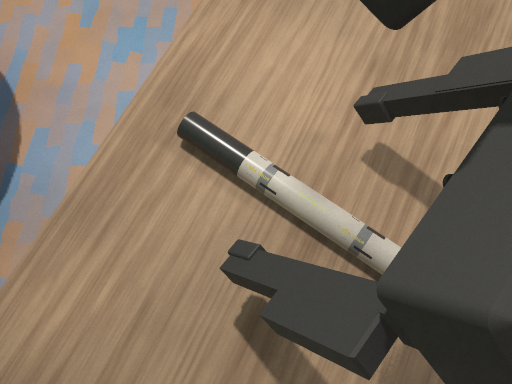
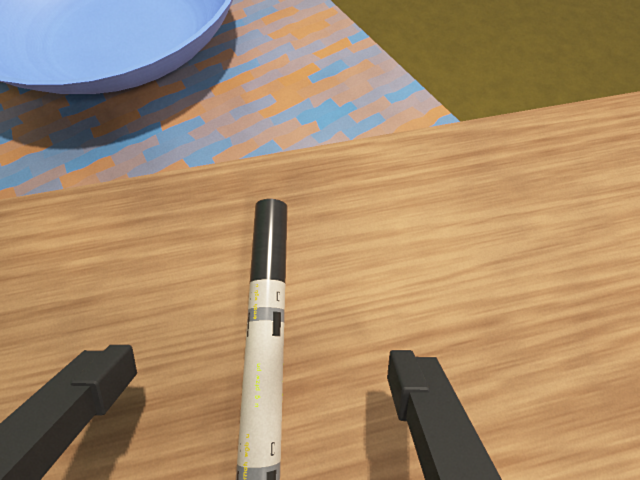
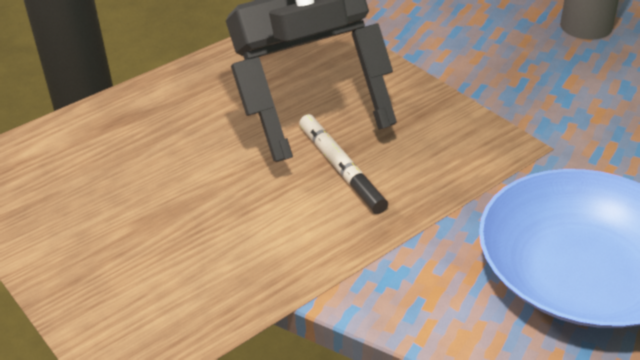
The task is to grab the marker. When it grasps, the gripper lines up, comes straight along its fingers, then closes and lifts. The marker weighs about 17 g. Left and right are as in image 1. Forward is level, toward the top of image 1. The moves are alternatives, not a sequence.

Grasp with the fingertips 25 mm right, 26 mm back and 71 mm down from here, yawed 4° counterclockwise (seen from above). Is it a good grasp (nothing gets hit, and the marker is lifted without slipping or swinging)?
No

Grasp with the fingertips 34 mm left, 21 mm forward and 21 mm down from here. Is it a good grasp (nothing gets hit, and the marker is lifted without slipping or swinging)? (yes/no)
yes

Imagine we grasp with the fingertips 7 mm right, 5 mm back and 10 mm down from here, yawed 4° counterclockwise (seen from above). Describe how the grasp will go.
It slips out as the fingers close.

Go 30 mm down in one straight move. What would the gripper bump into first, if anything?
The table

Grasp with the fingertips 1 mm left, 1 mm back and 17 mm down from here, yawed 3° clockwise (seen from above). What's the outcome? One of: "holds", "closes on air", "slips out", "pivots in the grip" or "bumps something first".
holds

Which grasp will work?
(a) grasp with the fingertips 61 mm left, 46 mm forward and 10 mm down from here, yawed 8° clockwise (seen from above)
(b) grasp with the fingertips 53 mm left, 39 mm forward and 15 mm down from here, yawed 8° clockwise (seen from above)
(b)

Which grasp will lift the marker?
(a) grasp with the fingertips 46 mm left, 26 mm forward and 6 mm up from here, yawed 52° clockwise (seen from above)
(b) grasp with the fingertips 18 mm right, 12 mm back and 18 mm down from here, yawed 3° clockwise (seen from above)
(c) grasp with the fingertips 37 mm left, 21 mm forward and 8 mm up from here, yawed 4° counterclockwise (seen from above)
(b)

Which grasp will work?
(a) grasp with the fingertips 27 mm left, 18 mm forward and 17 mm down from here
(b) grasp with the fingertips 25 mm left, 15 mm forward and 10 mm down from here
(a)
